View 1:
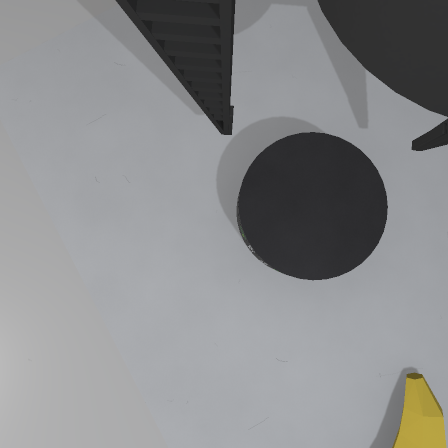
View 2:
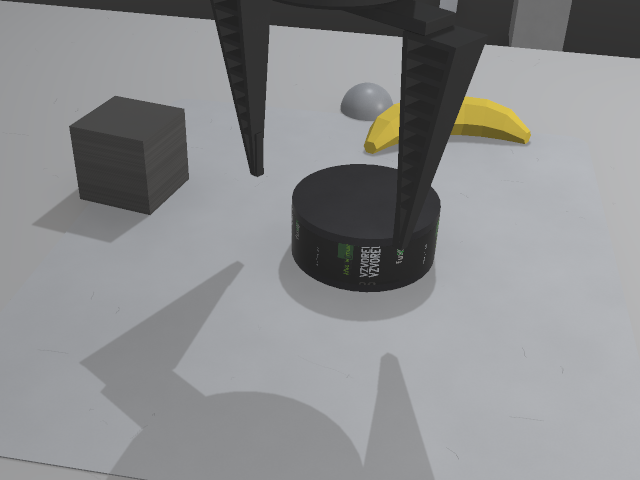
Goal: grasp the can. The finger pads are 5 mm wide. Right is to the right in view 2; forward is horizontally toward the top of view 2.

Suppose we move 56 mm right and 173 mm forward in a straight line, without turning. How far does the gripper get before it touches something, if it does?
All the way
